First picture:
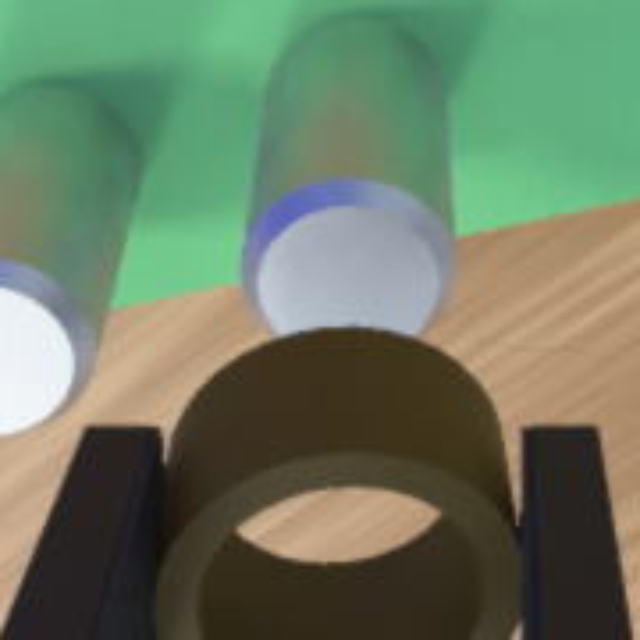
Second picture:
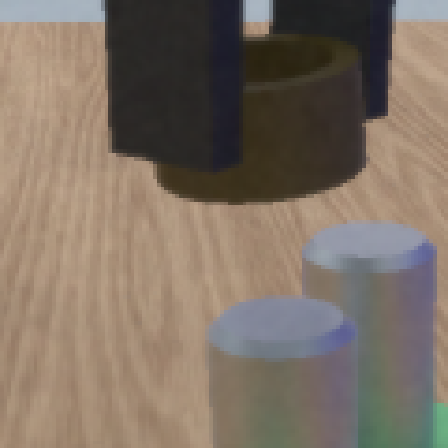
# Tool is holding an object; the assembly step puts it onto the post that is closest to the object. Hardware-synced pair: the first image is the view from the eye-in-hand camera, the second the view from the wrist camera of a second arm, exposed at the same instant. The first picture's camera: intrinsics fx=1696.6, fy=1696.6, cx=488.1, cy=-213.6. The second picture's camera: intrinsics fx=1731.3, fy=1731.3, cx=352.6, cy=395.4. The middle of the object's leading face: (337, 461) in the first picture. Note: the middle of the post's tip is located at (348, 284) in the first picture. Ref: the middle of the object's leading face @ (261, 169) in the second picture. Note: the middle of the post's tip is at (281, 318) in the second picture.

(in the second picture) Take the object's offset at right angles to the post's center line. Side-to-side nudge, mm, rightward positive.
2.2 mm

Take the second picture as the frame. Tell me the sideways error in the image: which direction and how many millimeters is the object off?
Left, 2.2 mm

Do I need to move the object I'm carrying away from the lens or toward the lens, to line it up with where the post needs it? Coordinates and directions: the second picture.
I need to move it toward the lens.

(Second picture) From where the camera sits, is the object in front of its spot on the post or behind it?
behind

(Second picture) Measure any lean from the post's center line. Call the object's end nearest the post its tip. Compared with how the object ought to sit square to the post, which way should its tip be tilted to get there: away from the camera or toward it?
Toward it

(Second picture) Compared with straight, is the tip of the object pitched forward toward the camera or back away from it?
The tip is pitched back away from the camera.

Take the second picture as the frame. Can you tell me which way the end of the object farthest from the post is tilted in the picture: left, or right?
Left
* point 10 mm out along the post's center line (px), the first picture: (346, 346)
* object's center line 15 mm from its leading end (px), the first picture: (342, 592)
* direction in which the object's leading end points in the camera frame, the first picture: [-0.11, -0.36, 0.93]
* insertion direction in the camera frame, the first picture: [-0.05, -0.33, 0.94]
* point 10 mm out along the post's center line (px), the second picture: (279, 254)
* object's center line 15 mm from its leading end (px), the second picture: (252, 68)
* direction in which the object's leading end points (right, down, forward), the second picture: [0.07, 0.90, 0.43]
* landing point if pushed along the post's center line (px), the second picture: (266, 313)
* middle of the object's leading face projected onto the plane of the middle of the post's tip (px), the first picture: (344, 309)
